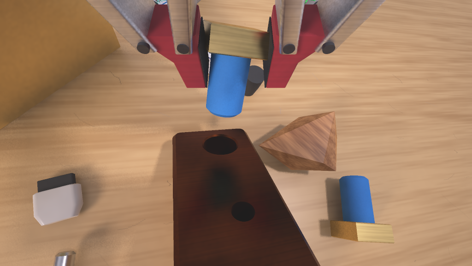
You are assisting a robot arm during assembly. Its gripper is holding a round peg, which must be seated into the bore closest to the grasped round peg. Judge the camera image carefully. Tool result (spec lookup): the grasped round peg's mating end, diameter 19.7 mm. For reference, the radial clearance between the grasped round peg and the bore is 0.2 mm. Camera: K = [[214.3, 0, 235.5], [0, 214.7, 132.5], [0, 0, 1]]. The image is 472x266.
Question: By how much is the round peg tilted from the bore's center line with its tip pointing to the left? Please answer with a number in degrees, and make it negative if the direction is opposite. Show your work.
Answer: Tip at (223, 111)
30 mm back along its center line: (231, 55)
If it were straight, that would be at (225, 55)
The difference has a component of 5.5 px to the right
At about 2.06 px/mm, that's 5.5 / 2.06 = 2.7 mm
Its tail end leans asin(2.7 / 30) = 5° that way, so its tip points to the left
Answer: 5
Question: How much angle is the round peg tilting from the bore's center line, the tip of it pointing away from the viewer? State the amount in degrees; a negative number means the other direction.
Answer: -3
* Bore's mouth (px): (220, 143)
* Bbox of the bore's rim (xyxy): [203, 134, 236, 153]
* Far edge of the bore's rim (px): (220, 134)
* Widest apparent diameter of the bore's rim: 33 px
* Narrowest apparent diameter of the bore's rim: 19 px
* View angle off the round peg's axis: 67°
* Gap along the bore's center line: 21.8 mm
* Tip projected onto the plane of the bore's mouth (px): (222, 143)
